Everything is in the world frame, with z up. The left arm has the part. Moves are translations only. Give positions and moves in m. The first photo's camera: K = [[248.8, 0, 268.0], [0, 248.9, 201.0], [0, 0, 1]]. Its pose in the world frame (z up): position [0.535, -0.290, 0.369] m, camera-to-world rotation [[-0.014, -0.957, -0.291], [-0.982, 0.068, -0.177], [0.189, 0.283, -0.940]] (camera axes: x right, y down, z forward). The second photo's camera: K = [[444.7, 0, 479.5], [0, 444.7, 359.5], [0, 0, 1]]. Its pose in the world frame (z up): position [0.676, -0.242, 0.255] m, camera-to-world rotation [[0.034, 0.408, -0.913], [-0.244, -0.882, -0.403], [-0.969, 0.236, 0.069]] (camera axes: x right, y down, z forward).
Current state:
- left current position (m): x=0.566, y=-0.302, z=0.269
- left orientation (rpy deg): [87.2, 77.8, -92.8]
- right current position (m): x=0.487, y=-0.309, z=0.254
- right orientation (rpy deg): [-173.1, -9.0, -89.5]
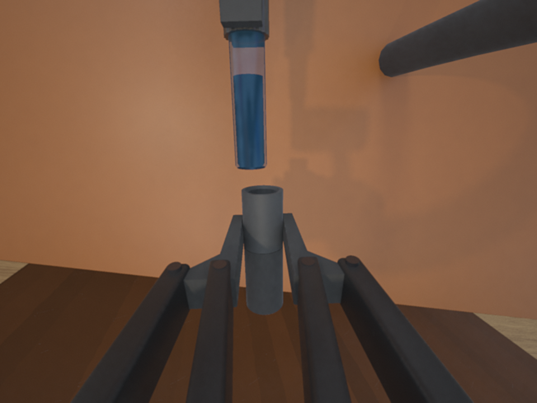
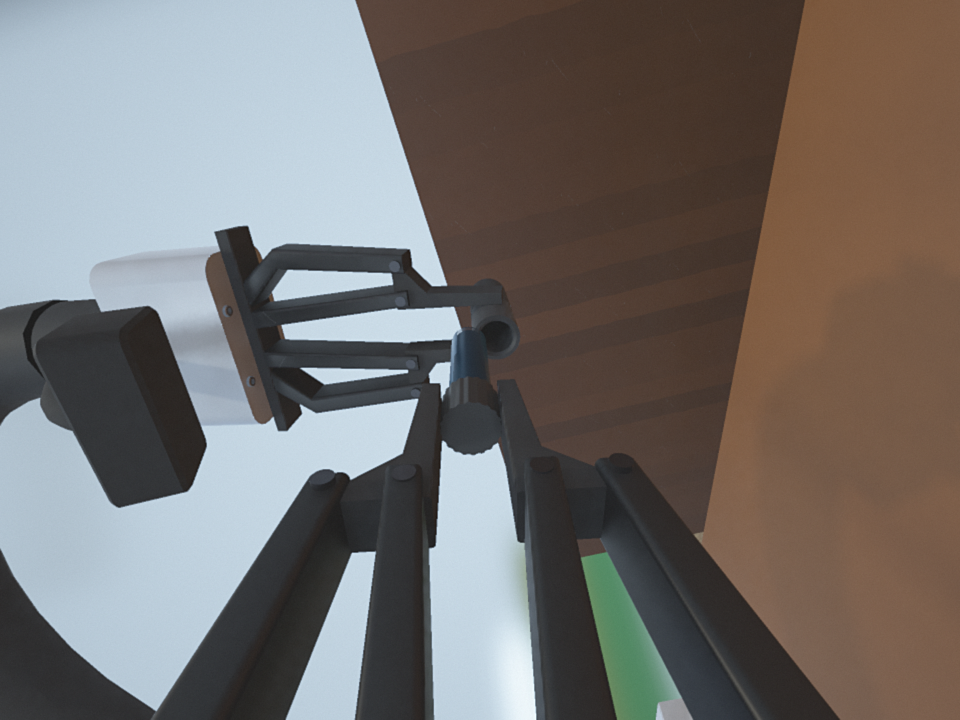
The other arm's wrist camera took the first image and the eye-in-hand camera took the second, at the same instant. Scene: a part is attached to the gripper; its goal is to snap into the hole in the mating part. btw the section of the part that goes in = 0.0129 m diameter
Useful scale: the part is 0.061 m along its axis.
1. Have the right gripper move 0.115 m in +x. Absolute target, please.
x=0.602, y=-0.309, z=0.254
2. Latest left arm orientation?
[87.2, 77.8, -92.8]
